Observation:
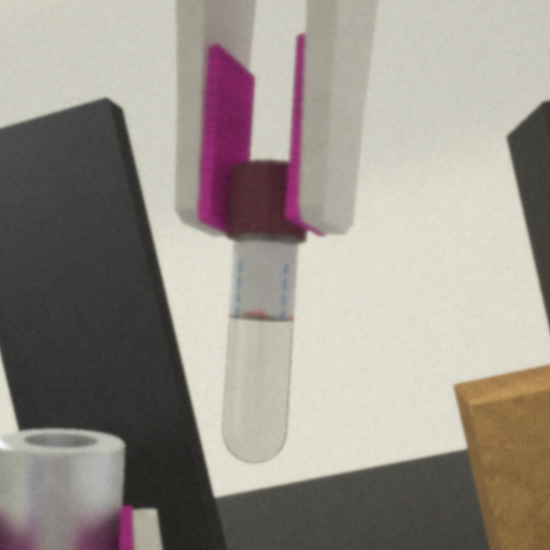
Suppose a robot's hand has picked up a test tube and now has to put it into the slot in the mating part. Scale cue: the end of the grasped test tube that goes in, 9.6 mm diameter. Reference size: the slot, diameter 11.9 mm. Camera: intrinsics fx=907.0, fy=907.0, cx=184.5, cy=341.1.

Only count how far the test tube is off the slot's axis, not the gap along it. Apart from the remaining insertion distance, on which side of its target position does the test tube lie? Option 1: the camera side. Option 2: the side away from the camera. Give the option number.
1

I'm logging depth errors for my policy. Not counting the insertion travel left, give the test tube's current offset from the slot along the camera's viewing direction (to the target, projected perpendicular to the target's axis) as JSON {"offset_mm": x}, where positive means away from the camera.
{"offset_mm": -12.0}

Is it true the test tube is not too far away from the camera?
Yes

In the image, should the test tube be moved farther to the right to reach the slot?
No

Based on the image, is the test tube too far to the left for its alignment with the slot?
No

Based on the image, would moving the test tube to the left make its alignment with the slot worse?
No

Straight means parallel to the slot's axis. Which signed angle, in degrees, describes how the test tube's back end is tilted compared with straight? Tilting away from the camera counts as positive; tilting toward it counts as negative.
+8°

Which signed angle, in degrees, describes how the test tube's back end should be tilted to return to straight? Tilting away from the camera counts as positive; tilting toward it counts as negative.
-8°
